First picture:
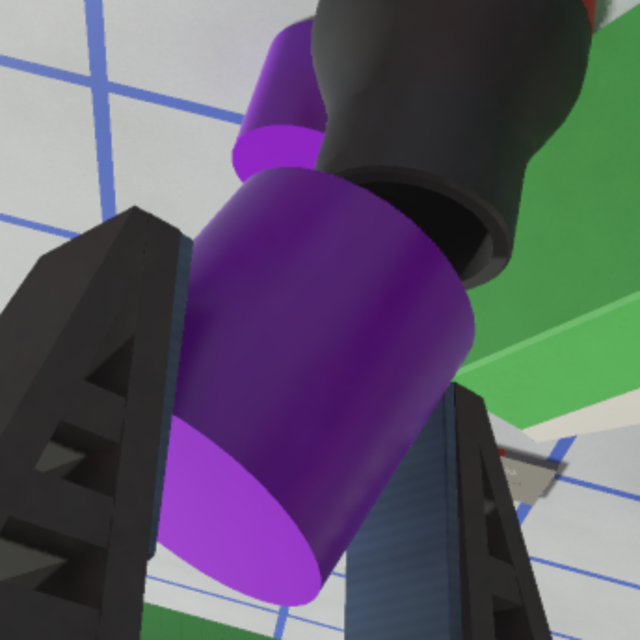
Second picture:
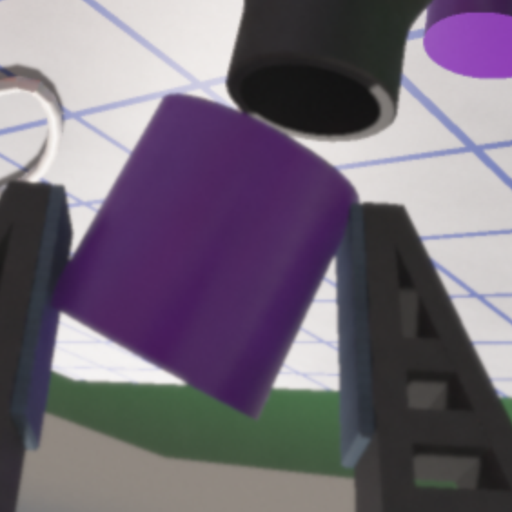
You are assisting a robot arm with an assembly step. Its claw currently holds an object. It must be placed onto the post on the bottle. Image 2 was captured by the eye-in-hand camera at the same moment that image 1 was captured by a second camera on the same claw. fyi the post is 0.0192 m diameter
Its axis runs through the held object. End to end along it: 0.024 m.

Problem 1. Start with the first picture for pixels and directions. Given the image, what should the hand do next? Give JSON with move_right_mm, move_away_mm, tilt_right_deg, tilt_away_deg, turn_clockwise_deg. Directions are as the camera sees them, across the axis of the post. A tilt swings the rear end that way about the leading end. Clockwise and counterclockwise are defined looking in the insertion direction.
{"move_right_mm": 3.9, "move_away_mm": 2.1, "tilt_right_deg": 19, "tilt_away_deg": 2, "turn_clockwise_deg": 0}
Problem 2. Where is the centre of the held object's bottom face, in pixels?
[350, 272]
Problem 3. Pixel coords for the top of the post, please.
[405, 236]
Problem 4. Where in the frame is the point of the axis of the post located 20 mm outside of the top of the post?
[358, 441]
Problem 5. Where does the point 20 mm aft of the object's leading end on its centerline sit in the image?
[214, 455]
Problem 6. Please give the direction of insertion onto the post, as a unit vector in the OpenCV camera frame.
[0.23, -0.74, 0.64]
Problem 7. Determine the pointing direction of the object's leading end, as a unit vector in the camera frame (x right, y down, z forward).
[0.53, -0.60, 0.61]
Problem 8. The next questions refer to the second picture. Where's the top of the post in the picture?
[309, 102]
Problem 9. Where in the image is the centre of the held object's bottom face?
[259, 150]
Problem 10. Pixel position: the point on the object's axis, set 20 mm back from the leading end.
[169, 322]
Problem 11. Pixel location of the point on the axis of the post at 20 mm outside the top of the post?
[276, 278]
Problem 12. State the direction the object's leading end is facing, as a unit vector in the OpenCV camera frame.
[0.46, -0.83, 0.32]
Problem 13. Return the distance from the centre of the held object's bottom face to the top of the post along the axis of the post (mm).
6.4 mm
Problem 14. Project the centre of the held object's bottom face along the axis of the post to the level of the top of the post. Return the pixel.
[270, 98]
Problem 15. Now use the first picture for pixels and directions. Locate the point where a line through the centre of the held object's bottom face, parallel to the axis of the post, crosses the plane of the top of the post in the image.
[366, 213]
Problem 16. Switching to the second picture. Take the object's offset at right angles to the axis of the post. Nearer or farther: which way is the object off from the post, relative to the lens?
Farther
